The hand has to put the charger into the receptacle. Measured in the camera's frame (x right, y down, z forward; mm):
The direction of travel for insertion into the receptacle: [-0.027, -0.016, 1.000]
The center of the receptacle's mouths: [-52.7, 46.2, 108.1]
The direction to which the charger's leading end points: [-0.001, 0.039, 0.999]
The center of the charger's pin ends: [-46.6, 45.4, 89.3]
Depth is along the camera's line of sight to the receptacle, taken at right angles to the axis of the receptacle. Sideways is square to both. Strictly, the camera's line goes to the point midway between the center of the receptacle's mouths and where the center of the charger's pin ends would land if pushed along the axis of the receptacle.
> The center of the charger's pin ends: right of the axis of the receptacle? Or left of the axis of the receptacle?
right
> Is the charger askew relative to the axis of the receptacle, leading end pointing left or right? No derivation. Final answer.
right
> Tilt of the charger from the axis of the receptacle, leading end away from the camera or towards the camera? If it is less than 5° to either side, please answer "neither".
neither
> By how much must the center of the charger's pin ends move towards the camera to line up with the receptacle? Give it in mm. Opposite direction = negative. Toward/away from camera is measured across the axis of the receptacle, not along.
-5
